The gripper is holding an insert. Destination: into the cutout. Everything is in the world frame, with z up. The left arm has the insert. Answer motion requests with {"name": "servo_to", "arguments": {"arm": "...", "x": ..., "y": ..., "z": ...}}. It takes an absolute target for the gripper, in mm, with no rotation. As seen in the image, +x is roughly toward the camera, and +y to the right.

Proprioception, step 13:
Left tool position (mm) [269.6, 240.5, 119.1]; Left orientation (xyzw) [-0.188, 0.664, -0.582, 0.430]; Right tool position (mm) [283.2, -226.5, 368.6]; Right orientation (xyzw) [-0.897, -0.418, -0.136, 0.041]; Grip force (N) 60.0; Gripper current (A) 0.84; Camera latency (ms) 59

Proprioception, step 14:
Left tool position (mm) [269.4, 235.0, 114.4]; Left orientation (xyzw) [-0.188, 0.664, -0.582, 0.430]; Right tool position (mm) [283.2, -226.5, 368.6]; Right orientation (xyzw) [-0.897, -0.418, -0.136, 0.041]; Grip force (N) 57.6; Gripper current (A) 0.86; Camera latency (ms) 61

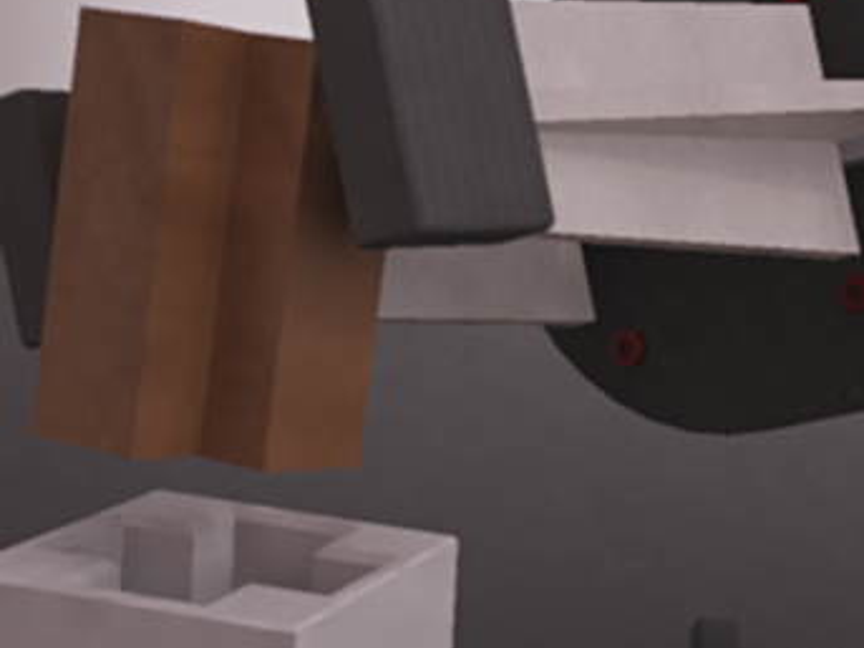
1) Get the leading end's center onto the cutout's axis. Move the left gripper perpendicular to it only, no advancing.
{"name": "servo_to", "arguments": {"arm": "left", "x": 267.8, "y": 237.0, "z": 114.4}}
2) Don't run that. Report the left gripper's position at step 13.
[269.6, 240.5, 119.1]
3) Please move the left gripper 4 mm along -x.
{"name": "servo_to", "arguments": {"arm": "left", "x": 265.4, "y": 235.0, "z": 114.4}}
